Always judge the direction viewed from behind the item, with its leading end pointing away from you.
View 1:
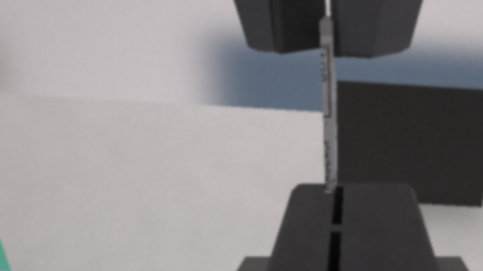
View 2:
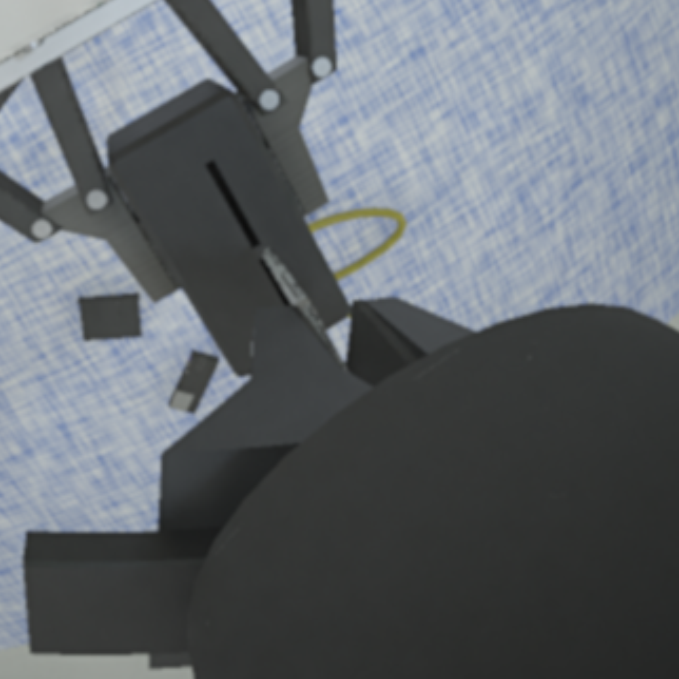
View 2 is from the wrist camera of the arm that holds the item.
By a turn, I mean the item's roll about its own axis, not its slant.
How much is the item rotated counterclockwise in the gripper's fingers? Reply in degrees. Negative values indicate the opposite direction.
31
